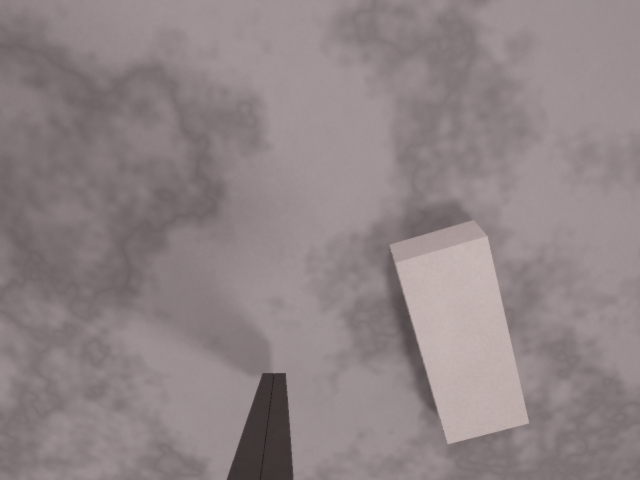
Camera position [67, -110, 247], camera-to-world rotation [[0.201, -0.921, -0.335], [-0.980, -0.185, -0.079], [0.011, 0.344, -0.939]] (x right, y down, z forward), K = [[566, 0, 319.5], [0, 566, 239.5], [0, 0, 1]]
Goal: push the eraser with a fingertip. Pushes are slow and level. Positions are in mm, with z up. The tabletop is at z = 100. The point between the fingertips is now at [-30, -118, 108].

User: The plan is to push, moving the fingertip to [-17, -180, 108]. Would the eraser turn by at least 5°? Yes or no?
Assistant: Yes
